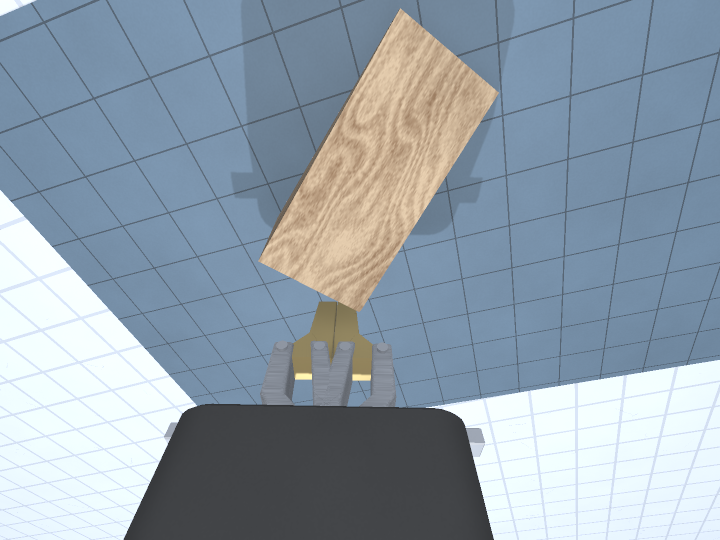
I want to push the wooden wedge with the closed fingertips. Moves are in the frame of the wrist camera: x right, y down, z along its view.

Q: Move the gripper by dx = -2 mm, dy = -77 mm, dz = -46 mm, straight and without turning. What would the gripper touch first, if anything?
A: The wooden wedge

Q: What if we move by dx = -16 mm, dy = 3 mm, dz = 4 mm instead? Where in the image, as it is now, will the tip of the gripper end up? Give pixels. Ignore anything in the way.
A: (306, 318)
